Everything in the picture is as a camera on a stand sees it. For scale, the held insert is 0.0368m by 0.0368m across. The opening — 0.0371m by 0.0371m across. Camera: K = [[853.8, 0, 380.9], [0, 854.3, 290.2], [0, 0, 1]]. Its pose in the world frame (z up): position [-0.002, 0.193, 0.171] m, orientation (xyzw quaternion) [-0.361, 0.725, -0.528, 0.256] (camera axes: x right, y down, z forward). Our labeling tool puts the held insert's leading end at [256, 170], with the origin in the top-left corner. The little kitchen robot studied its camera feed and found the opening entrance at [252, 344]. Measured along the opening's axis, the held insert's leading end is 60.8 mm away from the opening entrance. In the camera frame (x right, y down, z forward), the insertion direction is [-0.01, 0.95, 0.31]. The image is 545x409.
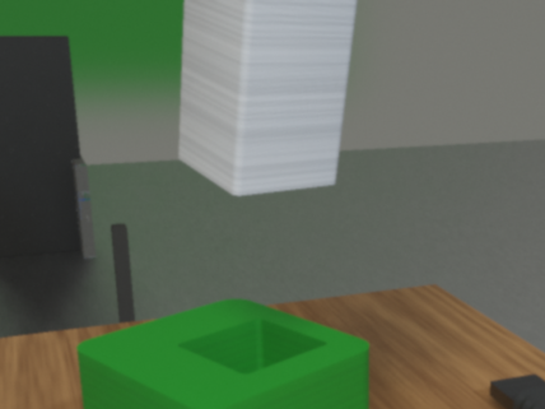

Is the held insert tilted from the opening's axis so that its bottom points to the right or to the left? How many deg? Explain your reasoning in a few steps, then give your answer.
Bottom at [256, 170]
30 mm back along its center line: [264, 74]
If it were straight, that would be at [253, 72]
The difference has a component of 10.7 px to the right
At about 3.34 px/mm, that's 10.7 / 3.34 = 3.2 mm
Its back end leans asin(3.2 / 30) = 6° that way, so its bottom points to the left
So: left, 6°
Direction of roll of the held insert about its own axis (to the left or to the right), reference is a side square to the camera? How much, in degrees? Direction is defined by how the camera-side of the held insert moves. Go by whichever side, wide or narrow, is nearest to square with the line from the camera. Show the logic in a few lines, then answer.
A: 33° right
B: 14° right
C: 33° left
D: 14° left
Across its bottom, its midline runs from [204, 175] to [305, 165]
Square to the camera, that would run from [197, 164] to [315, 175]
So it's rolled about 33° to the right
So: A
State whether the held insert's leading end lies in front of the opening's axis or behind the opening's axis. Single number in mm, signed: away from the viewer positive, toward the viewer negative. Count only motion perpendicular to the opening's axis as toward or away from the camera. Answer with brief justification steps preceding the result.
Bottom at [256, 170], opening at [252, 344]
Gap along the axis ≈ 60.8 mm
Pushed straight in, it lands at [263, 349]
Its miss has a component of 6.1 px toward the viewer
Scale that way ≈ 1.09 px/mm
Offset = 6.1 / 1.09 = 5.6 mm
So: -5.6
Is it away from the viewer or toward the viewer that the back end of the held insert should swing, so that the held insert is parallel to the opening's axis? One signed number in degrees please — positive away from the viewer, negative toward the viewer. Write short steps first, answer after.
If it were straight, the held insert would be seen about 80° from end-on
It's seen about 72° from end-on
Its back end leans 80 - 72 = 8° toward the viewer, so its bottom points away from the viewer
So: 8
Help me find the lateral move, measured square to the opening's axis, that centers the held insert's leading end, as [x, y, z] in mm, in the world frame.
[6.6, 0.3, 0.0]
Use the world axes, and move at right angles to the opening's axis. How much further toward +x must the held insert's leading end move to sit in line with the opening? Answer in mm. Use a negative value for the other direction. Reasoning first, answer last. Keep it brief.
Move to the right ≈ -3.4 mm, along [-0.48, -0.88, 0.00]
Move away from the viewer ≈ 5.6 mm, along [0.88, -0.48, 0.00]
x: -3.4 × -0.48 + 5.6 × 0.88 = 6.6 mm
So: 6.6
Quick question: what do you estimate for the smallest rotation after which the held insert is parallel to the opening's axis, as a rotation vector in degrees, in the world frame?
[-1, 10, 0]
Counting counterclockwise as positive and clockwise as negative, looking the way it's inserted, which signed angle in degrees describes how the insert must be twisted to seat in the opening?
9°
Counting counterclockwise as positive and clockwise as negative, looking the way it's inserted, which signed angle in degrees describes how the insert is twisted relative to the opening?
-9°
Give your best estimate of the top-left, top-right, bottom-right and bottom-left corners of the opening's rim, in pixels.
[175, 344], [259, 318], [329, 343], [245, 375]
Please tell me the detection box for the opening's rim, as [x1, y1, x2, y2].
[175, 318, 329, 375]
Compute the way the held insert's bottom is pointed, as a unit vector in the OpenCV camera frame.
[-0.14, 0.90, 0.42]
